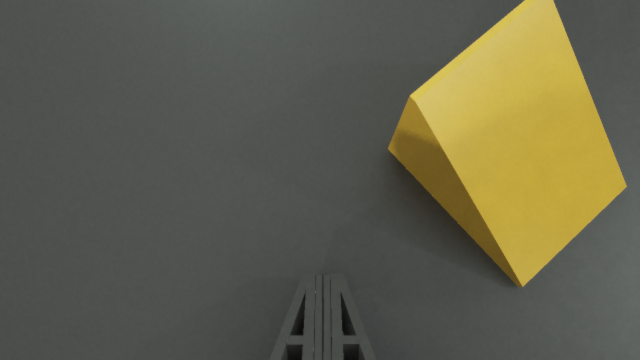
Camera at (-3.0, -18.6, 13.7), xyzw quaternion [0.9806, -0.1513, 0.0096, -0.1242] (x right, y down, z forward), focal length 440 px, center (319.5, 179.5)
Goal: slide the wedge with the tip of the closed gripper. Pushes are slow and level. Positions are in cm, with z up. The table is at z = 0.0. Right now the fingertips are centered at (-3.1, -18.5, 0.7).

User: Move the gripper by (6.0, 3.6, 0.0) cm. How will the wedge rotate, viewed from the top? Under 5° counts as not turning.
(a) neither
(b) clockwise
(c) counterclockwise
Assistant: b
